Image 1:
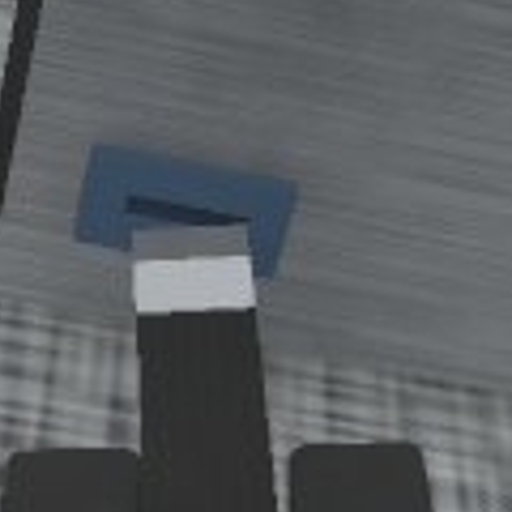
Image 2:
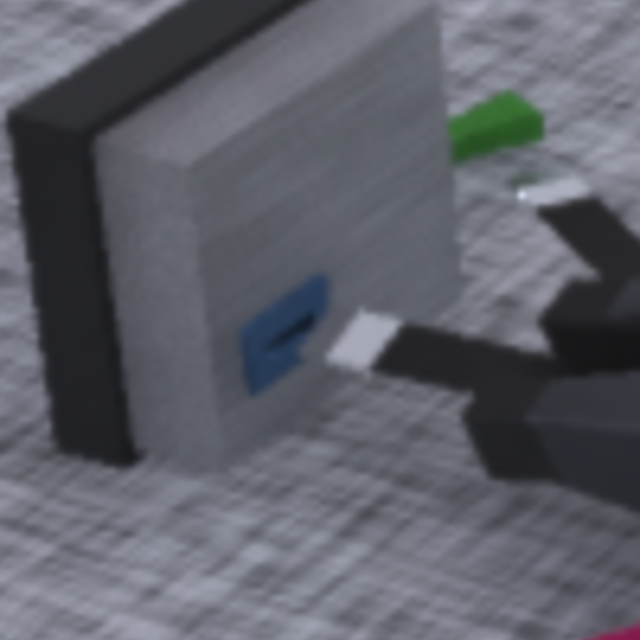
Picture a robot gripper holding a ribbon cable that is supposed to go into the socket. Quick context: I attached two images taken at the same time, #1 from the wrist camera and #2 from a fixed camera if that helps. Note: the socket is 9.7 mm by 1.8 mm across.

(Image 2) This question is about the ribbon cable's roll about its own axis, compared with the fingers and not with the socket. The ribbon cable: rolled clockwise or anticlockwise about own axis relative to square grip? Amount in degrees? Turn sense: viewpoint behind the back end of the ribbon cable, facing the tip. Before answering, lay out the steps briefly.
Across its tip, its midline runs from (299, 354) to (333, 308)
Square in the fingers, that would run from (299, 354) to (333, 308)
So it's rolled about 0°
Final answer: 0°
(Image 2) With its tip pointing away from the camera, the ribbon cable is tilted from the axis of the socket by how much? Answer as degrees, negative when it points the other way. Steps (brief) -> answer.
Tip at (316, 331)
20 mm back along its center line: (456, 362)
If it were straight, that would be at (448, 367)
The difference has a component of 7.2 px further from the camera
At about 4.33 px/mm, that's 7.2 / 4.33 = 1.7 mm
Its back end leans asin(1.7 / 20) = 5° that way, so its tip points nearer to the camera
Final answer: -5
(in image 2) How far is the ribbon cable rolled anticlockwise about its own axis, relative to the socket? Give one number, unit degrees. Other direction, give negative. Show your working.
Across its tip, its midline runs from (299, 354) to (333, 308)
Matched to the socket, that would run from (298, 347) to (334, 315)
So it's rolled about 14° anticlockwise
Final answer: 14
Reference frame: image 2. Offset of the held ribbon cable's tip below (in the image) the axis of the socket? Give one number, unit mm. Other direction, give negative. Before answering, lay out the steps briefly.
Tip at (316, 331), socket at (291, 335)
Gap along the axis ≈ 3.8 mm
Pushed straight in, it lands at (291, 324)
Its miss has a component of 10.2 px toward the top of the picture
Scale that way ≈ 8.07 px/mm
Offset = 10.2 / 8.07 = 1.3 mm
Final answer: -1.3
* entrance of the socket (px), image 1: (184, 217)
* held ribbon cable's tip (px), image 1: (189, 232)
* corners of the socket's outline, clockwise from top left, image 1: (128, 197), (245, 220), (240, 236), (124, 214)
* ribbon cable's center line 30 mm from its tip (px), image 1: (210, 506)
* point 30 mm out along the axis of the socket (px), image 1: (166, 472)
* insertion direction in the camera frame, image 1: [0.01, -0.59, 0.81]
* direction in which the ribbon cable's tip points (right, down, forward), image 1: [-0.08, -0.61, 0.79]
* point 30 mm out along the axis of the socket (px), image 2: (490, 389)
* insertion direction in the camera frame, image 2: [-0.87, -0.30, 0.39]
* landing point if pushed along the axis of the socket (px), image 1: (191, 204)
